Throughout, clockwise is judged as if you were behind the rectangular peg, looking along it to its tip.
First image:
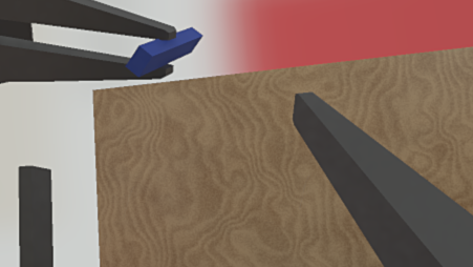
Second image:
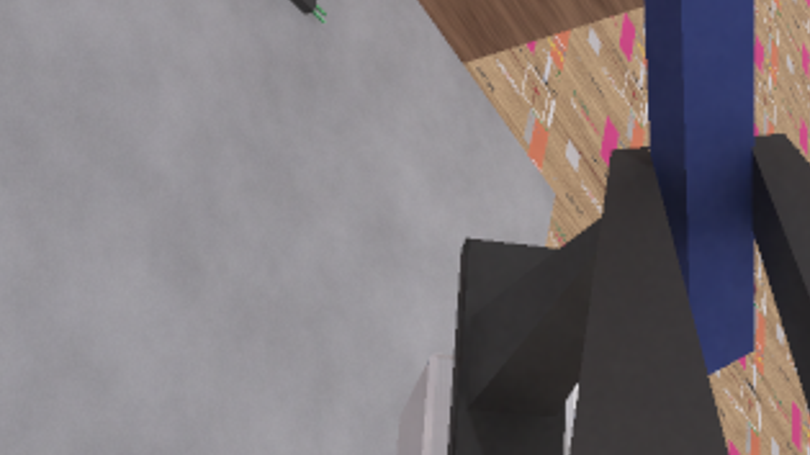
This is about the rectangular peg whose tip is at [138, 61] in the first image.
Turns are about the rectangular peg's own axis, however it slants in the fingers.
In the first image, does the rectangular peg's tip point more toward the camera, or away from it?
Toward

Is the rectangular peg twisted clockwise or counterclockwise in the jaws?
Counterclockwise

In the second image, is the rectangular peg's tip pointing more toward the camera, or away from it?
Away

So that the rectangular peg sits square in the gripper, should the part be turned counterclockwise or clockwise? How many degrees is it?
Clockwise, 30 degrees
